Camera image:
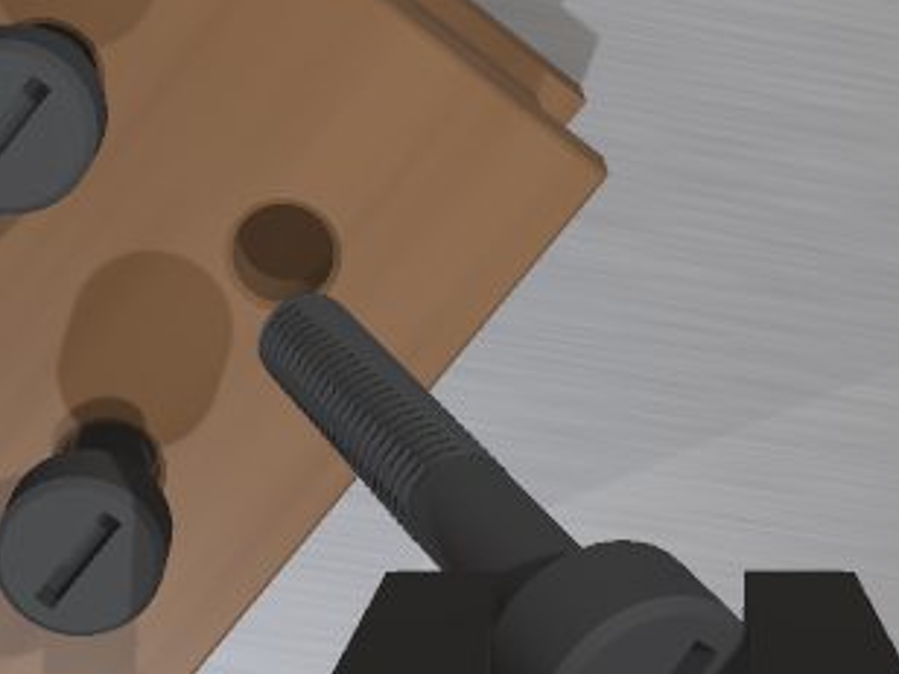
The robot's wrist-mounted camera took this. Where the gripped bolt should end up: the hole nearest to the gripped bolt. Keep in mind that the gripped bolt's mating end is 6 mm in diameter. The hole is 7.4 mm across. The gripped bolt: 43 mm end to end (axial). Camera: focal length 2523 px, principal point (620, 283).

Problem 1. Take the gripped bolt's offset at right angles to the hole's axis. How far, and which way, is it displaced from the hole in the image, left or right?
3.2 mm right

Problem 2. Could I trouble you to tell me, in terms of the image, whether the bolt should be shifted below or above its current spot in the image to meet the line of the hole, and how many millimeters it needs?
Below, 4.1 mm

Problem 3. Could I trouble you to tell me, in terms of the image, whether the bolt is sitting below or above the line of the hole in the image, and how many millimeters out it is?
Above, 4.1 mm

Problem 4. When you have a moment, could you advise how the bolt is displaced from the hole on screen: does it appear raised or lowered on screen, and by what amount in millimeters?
Raised, 4.1 mm

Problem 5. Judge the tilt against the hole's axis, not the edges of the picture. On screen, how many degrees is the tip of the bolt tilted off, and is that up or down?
8°, up

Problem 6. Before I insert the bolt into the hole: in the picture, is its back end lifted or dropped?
Dropped

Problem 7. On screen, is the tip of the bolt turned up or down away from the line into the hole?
up

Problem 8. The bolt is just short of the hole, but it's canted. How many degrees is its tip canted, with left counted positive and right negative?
+23°

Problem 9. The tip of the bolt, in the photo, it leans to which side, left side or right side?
left
